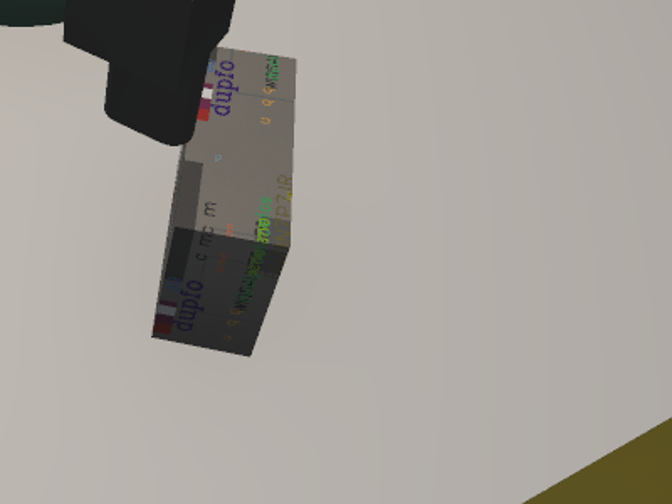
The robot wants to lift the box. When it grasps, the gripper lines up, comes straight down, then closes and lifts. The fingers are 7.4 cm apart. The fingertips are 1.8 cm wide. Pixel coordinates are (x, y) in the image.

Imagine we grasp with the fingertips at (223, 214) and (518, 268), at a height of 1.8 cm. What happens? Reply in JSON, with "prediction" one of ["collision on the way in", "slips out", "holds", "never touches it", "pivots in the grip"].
{"prediction": "collision on the way in"}
